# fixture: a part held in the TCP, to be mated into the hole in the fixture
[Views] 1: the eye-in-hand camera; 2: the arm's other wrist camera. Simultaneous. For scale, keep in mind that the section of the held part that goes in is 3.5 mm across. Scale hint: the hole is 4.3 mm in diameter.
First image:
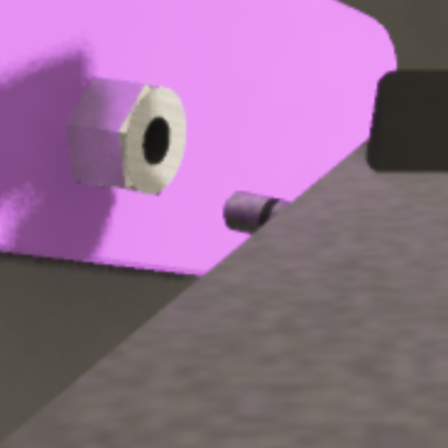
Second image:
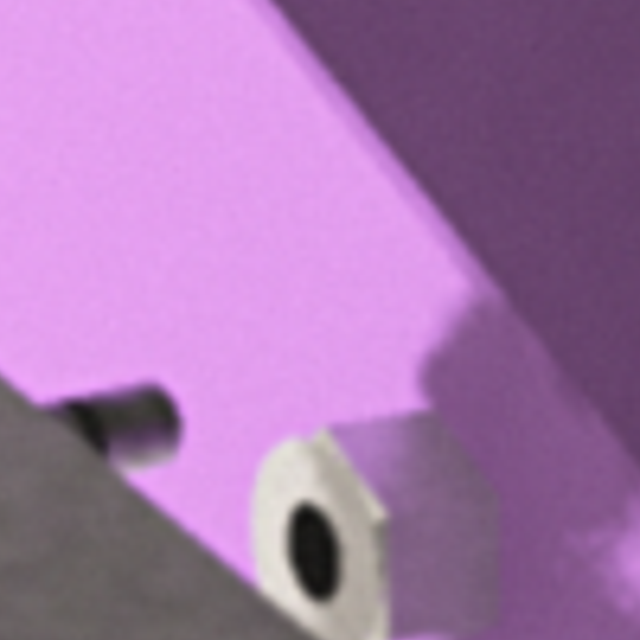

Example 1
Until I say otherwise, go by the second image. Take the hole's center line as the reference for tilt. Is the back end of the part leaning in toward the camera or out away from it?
toward
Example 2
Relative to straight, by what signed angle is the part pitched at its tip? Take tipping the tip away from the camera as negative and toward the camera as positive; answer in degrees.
-6°
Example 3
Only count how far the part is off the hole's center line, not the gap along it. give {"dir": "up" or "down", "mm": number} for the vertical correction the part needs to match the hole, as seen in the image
{"dir": "down", "mm": 6.1}
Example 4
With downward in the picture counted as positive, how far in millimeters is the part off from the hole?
-6.1 mm
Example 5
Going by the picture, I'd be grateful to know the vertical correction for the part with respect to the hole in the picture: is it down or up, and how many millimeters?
Down, 6.1 mm
